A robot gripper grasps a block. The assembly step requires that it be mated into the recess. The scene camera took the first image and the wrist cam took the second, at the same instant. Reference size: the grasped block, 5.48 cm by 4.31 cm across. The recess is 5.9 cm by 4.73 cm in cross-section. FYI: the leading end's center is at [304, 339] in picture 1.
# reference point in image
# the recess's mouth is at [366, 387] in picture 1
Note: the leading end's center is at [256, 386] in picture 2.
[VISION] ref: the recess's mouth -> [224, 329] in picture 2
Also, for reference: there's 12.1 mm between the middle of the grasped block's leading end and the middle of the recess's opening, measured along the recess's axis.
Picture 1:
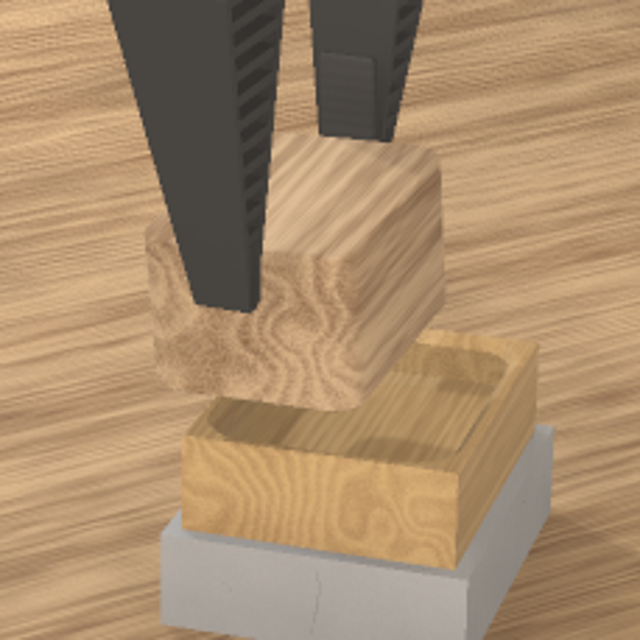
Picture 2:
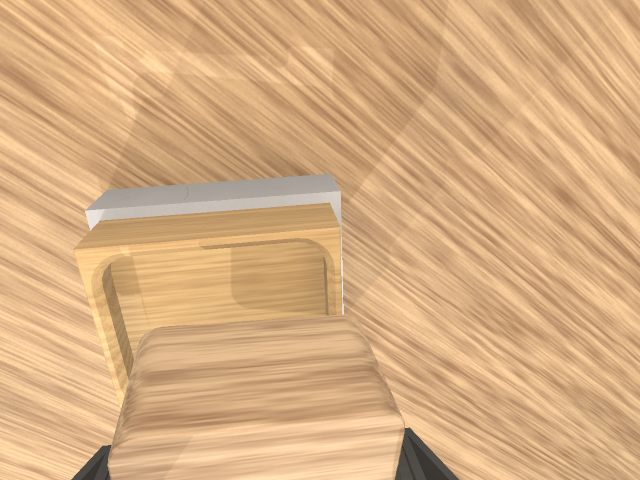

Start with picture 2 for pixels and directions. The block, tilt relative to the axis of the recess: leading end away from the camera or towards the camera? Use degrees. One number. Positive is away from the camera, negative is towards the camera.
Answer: -2

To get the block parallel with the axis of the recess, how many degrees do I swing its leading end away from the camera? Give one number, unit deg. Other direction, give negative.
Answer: 2
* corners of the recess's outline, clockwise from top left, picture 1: [296, 318], [516, 346], [443, 463], [206, 430]
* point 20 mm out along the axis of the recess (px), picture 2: [217, 378]

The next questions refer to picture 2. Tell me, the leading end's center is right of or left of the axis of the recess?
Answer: right

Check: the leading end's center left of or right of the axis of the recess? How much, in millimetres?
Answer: 9.6 mm right

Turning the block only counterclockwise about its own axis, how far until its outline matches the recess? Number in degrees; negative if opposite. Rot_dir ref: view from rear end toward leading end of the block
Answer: 5

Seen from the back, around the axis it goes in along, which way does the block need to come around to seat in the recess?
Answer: Counterclockwise
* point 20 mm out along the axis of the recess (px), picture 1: [367, 294]
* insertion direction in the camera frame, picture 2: [-0.12, -0.40, 0.91]
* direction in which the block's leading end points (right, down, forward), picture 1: [0.08, 0.89, 0.45]
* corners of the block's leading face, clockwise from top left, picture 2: [135, 327], [363, 312], [349, 432], [155, 455]

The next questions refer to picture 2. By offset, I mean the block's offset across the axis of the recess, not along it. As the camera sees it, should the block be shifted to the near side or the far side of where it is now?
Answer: the near side

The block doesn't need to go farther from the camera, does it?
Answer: No, it doesn't.
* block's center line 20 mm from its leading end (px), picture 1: [298, 247]

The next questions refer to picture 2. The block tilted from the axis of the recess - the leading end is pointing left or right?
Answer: left
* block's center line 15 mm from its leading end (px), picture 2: [260, 433]
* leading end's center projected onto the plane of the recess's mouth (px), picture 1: [303, 395]
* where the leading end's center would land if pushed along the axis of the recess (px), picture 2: [256, 357]

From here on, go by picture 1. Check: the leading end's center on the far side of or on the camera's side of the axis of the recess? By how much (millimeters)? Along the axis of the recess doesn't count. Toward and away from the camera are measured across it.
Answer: 4.6 mm to the camera's side

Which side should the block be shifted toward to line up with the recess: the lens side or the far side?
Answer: the far side

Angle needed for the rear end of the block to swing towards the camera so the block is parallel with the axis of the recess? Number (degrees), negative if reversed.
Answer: -3
